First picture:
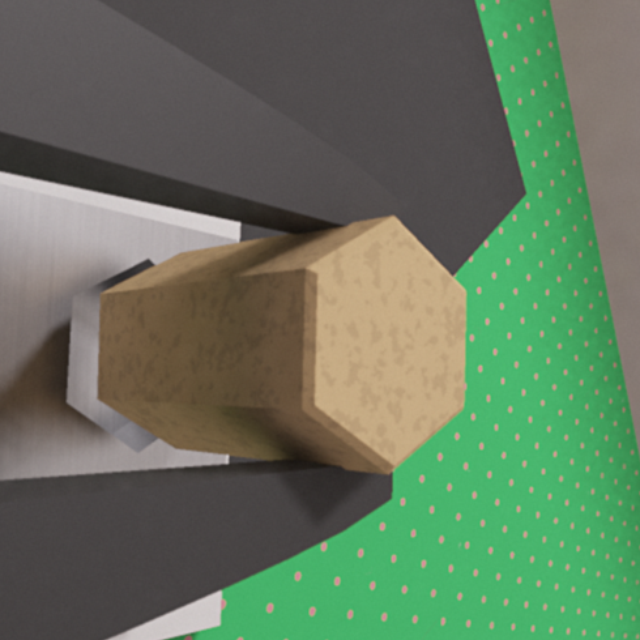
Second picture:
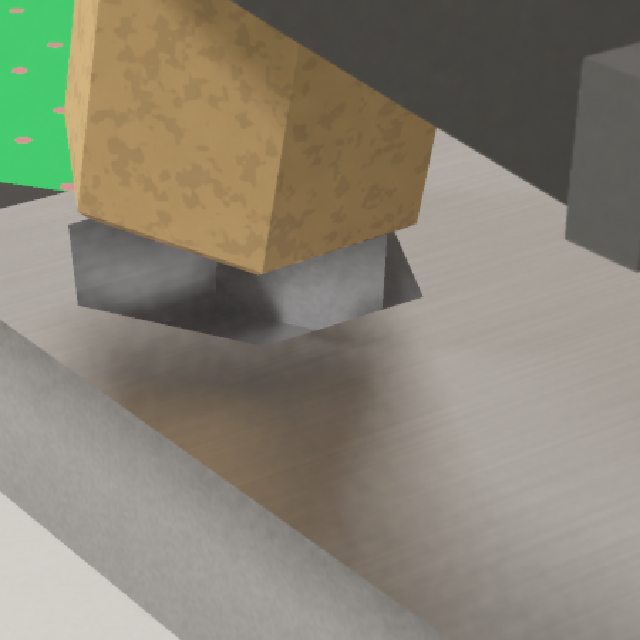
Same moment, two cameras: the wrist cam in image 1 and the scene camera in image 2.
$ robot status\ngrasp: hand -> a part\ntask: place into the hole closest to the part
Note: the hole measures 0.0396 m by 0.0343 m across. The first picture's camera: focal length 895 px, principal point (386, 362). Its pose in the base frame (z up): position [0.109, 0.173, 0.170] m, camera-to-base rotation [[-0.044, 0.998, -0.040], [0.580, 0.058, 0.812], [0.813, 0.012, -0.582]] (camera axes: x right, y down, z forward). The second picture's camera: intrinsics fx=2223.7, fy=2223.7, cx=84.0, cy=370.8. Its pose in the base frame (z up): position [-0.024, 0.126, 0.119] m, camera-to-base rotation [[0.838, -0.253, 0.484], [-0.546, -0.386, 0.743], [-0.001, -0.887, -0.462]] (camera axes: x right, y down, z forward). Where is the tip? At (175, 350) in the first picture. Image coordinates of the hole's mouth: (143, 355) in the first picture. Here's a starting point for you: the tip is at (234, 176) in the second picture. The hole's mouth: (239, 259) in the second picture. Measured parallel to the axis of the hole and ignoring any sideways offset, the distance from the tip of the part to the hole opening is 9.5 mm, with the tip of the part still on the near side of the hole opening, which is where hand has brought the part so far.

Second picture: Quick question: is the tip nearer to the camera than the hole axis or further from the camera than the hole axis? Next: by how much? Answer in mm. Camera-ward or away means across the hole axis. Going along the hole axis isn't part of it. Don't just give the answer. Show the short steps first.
The second picture: tip at (234, 176), hole at (239, 259)
The first picture: tip at (175, 350), hole at (143, 355)
Let g be the gap along the axis, d the offset away from the second picture's camera, and s the offset to the right in the second picture
s ≈ -0.8 mm
In the second picture it looks 8.3 mm out along the axis: 0.91 g + 0.42 d = 8.3
In the first picture it looks -1.0 mm across the axis (down is positive): 0.65 d + 0.76 s = -1.0
Solving: g = 9.4 mm, d = -0.6 mm
So: 0.6 mm nearer
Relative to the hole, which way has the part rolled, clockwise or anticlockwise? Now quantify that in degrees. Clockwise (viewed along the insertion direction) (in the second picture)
1 degree anticlockwise
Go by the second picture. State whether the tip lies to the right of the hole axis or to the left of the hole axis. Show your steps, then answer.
Tip at (234, 176), hole at (239, 259)
Gap along the axis ≈ 9.5 mm
Pushed straight in, it lands at (231, 261)
Its miss has a component of 7.8 px to the left
Scale that way ≈ 9.77 px/mm
Offset = 7.8 / 9.77 = 0.8 mm
So: Left
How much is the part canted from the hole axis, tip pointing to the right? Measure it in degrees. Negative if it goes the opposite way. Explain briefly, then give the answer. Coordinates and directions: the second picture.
Tip at (234, 176)
10 mm back along its center line: (247, 88)
If it were straight, that would be at (237, 81)
The difference has a component of 10.1 px to the right
At about 10.21 px/mm, that's 10.1 / 10.21 = 1.0 mm
Its tail end leans asin(1.0 / 10) = 6° that way, so its tip points to the left
So: -6
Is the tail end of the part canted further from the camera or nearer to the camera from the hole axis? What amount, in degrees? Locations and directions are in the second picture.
8 degrees nearer
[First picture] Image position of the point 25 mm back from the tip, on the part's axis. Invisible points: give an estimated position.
(250, 348)
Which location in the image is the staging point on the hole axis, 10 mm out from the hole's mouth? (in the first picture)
(176, 355)
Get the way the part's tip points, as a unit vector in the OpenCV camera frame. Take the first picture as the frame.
[-0.70, 0.00, 0.71]
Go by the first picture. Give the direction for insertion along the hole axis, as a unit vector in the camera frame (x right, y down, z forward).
[-0.81, -0.01, 0.58]
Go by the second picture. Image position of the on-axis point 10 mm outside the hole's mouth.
(242, 169)
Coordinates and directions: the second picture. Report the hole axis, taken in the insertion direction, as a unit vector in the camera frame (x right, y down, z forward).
[0.00, 0.89, 0.46]
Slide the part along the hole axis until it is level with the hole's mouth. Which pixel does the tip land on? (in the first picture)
(143, 350)
